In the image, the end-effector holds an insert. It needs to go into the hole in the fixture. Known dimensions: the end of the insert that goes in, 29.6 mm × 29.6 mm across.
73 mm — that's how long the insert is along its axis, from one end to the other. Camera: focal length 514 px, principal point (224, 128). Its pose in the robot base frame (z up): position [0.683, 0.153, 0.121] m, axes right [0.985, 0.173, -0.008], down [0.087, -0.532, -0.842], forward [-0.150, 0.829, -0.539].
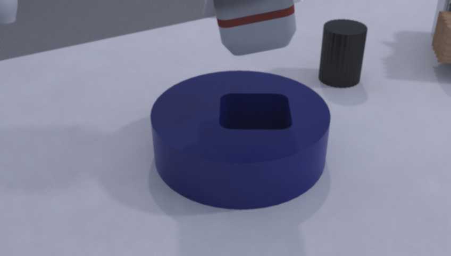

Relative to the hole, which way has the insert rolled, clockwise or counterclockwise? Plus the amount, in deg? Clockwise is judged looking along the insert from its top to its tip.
Counterclockwise, 4°
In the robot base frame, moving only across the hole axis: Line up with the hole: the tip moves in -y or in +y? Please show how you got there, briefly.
Move right ≈ -0.6 mm, along [0.99, 0.11, 0.00]
Move away from the camera ≈ -4.3 mm, along [-0.11, 0.99, 0.00]
y: -0.6 × 0.11 + -4.3 × 0.99 = -4.3 mm
So: -y
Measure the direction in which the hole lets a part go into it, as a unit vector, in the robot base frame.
[0.00, 0.00, -1.00]
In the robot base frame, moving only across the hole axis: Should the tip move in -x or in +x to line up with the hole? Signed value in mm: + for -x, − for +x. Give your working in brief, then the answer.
Move right ≈ -0.6 mm, along [0.99, 0.11, 0.00]
Move away from the camera ≈ -4.3 mm, along [-0.11, 0.99, 0.00]
x: -0.6 × 0.99 + -4.3 × -0.11 = -0.1 mm
So: 0.1
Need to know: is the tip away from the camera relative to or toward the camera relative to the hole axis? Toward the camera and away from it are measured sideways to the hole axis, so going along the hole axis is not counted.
Away
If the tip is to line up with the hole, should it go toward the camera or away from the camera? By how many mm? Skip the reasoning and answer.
Toward, 4.3 mm
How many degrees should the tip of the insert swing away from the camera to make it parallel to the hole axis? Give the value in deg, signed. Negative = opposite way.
-1
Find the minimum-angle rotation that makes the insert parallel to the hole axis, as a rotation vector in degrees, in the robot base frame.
[-2, 10, 0]
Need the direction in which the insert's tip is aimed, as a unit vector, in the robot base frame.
[0.17, 0.04, -0.99]
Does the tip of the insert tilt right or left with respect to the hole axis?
Right
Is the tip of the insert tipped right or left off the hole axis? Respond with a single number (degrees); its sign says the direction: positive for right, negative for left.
10
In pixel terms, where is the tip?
(258, 40)
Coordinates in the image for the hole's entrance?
(254, 110)
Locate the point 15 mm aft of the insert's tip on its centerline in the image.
(252, 5)
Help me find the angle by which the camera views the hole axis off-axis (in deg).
59°
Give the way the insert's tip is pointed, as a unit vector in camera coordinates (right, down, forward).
[0.18, 0.82, 0.54]
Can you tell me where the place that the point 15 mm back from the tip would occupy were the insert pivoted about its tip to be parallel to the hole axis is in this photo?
(259, 4)
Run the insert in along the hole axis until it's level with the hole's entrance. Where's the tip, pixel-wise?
(256, 105)
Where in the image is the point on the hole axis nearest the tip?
(256, 44)
